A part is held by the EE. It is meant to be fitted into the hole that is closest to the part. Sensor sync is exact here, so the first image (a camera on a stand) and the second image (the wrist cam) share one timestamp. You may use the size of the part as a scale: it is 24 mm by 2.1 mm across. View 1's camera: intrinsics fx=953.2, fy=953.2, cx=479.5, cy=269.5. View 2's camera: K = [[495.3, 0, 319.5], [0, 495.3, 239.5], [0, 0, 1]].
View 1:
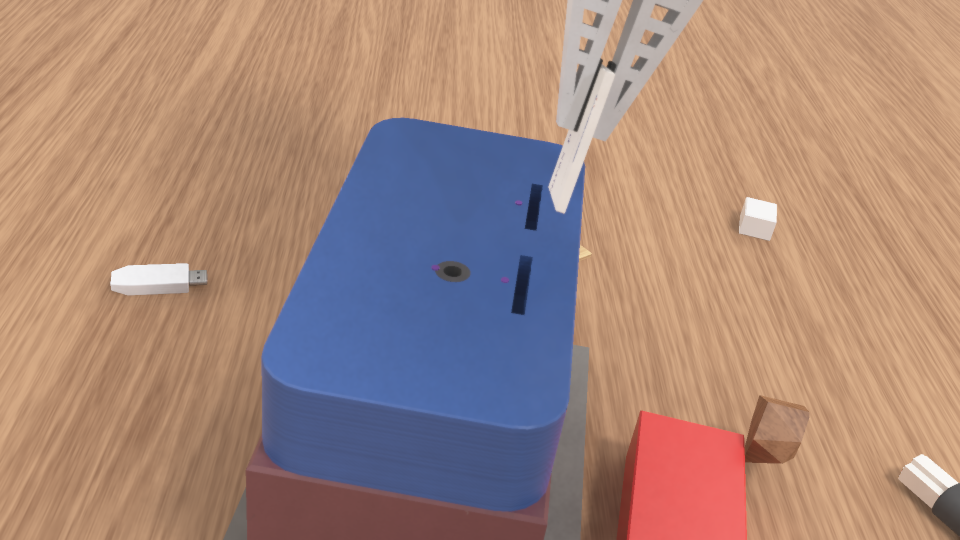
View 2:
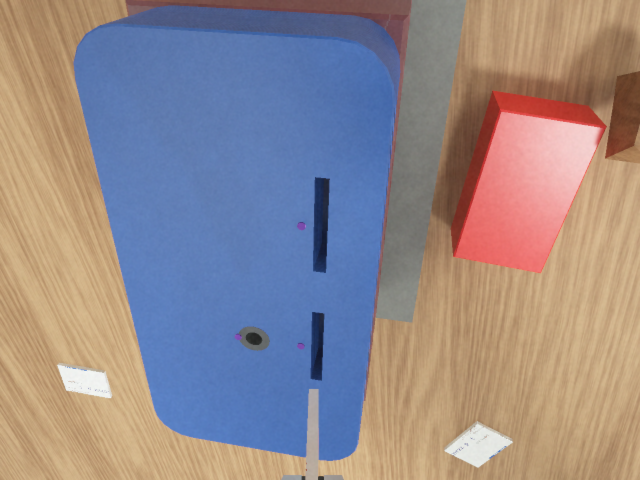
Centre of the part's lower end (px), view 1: [555, 200]
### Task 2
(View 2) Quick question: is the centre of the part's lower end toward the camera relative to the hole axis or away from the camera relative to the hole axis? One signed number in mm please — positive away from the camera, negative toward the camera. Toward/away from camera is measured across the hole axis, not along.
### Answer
1
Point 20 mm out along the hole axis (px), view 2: [301, 408]
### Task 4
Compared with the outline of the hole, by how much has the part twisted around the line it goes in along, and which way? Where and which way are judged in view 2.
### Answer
Anticlockwise, 3°.
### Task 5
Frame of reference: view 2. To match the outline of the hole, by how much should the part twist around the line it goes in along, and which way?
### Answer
Clockwise, 3°.
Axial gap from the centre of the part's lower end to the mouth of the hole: 26 mm
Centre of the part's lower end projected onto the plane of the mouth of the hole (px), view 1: [537, 289]
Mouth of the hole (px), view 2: [317, 347]
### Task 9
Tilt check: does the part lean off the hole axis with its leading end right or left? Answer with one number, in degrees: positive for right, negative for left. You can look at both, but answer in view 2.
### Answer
-7
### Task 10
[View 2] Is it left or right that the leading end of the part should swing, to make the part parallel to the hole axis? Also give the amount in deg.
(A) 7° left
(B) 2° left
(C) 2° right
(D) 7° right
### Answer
D
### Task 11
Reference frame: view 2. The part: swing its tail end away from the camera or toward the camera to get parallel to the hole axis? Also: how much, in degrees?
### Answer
20° away
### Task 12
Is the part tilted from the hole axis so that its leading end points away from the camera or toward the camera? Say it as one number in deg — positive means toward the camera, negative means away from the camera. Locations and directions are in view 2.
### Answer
-20
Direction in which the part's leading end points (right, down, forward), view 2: [0.00, -0.25, 0.97]
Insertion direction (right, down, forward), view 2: [0.17, -0.53, 0.83]
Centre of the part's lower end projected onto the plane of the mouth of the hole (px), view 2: [331, 353]
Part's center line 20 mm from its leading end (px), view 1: [585, 118]
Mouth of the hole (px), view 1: [522, 283]
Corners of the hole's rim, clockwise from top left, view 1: [520, 254], [532, 257], [524, 315], [511, 312]
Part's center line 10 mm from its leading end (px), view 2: [313, 466]
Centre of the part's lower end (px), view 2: [313, 435]
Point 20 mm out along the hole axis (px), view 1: [535, 216]
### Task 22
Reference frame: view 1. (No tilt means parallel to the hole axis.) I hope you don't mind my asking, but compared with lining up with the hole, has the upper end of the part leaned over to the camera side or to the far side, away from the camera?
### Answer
Far side
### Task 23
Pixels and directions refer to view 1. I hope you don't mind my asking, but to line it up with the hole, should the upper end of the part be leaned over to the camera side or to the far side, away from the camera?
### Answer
Camera side
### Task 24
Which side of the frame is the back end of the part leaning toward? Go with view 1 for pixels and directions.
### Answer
Right
